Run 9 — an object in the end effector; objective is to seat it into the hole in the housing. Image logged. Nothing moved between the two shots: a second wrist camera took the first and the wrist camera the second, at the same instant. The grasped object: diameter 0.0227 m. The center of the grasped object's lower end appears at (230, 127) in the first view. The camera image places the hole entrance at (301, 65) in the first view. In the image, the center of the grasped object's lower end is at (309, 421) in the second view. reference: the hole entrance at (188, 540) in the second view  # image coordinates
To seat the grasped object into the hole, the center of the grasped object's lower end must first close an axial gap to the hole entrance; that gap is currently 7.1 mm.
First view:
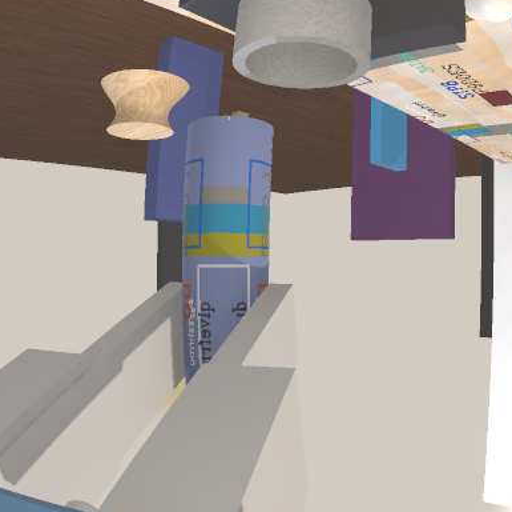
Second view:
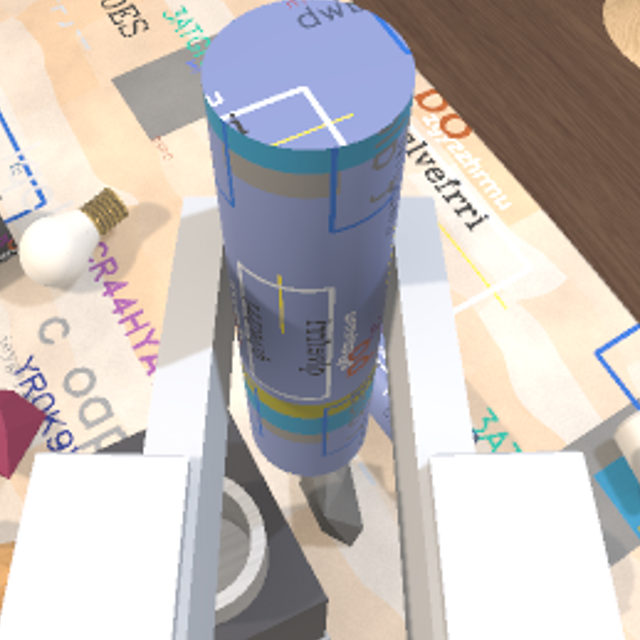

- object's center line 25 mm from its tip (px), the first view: (226, 222)
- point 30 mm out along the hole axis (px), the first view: (294, 202)
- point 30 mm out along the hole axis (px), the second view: (166, 491)
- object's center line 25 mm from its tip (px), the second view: (309, 364)
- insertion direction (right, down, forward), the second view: [0.00, 0.49, 0.87]
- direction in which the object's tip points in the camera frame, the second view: [0.00, 0.49, 0.87]
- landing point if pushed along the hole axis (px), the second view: (309, 435)
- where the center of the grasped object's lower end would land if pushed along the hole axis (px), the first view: (232, 102)

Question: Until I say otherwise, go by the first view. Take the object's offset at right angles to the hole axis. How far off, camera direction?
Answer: 28.1 mm too far from the camera.

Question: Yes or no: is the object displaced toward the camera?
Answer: No

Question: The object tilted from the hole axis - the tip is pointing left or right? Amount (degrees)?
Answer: 0 degrees

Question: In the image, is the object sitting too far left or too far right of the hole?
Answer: Left

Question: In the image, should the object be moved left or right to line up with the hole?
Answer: Right

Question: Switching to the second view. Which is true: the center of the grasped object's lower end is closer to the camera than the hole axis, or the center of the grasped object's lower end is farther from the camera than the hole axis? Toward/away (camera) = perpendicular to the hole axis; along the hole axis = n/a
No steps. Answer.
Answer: farther

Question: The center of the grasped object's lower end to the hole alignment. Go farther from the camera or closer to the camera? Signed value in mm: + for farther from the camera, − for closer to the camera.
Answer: -17.1

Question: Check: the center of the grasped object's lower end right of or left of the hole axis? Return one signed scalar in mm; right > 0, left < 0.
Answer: +27.2
